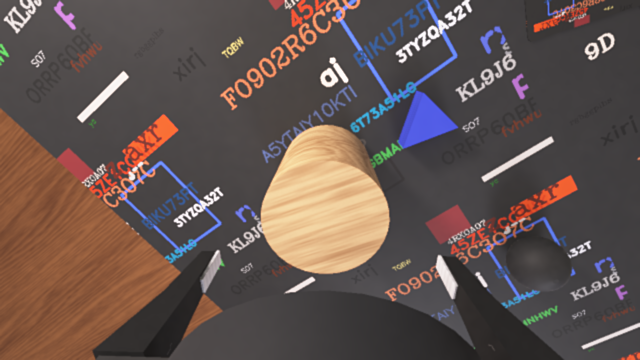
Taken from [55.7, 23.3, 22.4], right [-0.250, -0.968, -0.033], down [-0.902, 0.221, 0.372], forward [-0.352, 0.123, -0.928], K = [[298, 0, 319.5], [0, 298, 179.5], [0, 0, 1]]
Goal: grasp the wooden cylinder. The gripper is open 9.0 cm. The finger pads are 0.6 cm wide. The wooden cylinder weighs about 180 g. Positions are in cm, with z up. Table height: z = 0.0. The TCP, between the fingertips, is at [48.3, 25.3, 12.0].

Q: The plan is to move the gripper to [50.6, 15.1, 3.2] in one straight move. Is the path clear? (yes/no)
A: no

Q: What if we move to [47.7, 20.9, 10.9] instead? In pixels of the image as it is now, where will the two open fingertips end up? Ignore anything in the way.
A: [325, 233] and [531, 237]

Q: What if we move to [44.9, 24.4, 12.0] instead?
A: [265, 313] and [465, 318]

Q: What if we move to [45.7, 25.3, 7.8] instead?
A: [262, 249] and [417, 252]

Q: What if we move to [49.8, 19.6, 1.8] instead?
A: [337, 135] and [468, 136]

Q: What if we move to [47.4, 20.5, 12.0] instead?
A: [337, 252] and [560, 257]

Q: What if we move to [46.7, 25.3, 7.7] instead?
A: [256, 233] and [414, 236]

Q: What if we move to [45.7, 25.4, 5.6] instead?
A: [267, 229] and [406, 231]

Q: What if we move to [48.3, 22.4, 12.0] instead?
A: [286, 241] and [509, 246]
